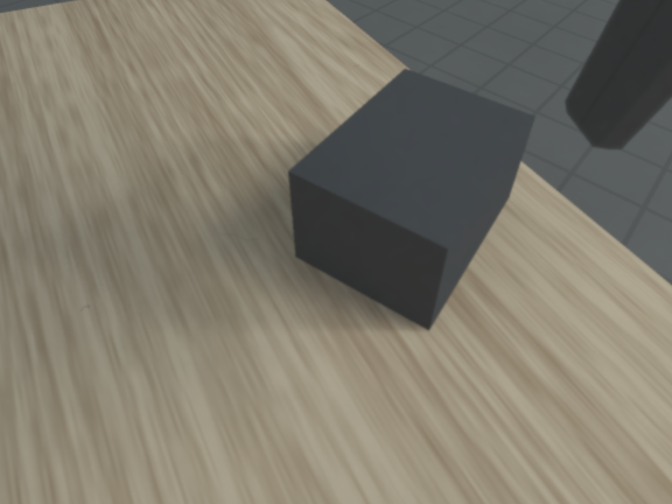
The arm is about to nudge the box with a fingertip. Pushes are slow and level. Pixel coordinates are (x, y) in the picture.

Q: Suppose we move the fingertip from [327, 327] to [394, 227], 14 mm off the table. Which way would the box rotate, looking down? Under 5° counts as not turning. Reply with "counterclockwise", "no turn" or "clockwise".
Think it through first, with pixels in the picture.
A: In the picture, it goes mostly up.
The center of mass is at [415, 186]. Projected to the push's height, it's at [414, 199].
The push's line passes through the center of mass.
Pushing up, through the center of mass, slides it with almost no turn.
Answer: no turn
